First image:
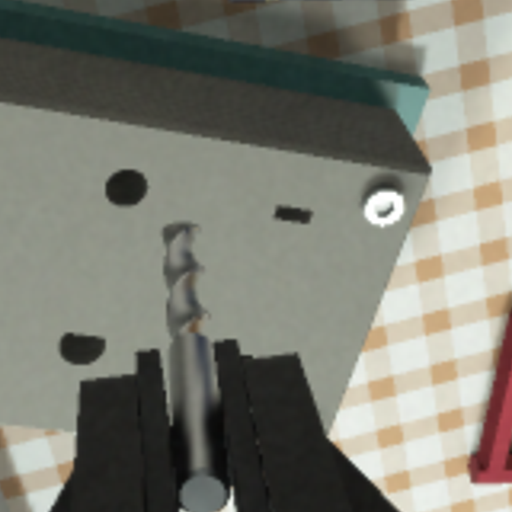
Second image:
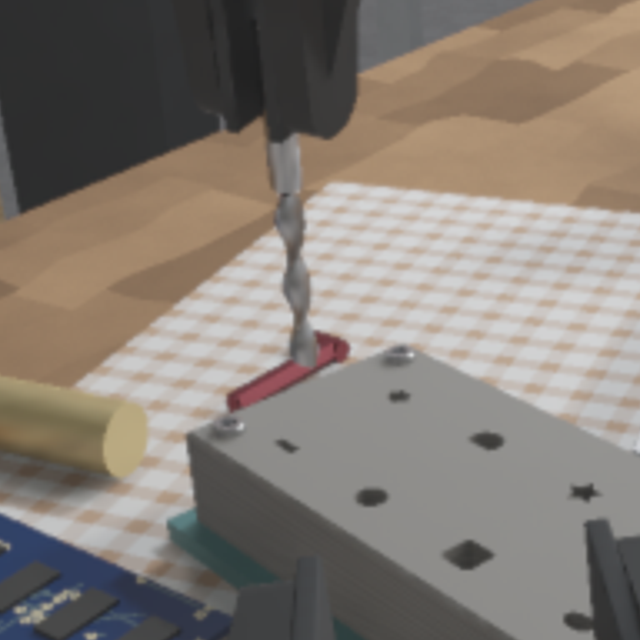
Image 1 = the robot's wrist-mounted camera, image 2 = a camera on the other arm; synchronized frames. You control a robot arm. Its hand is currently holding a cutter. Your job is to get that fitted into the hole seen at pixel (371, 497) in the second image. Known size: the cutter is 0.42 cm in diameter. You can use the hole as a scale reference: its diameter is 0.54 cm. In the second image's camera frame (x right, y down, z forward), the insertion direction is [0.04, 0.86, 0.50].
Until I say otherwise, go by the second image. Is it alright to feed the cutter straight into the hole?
Not yet. Tilt the cutter's rear end 12° away from the camera, pivoting on its leading end. Shift the cutter 8 mm right and 6 mm away from the camera. Then push it straight in.
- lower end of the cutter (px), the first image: [181, 230]
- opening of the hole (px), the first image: [126, 188]
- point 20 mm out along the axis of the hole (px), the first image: [148, 274]
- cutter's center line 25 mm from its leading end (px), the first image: [189, 334]
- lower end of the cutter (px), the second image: [304, 361]
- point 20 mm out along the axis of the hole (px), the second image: [363, 383]
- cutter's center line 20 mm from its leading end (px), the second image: [292, 243]
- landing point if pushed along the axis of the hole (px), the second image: [318, 522]
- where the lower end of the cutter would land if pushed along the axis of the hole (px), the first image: [146, 115]

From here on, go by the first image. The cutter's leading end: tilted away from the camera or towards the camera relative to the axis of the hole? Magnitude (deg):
11° away

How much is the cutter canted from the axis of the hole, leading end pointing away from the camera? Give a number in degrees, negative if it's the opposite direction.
11
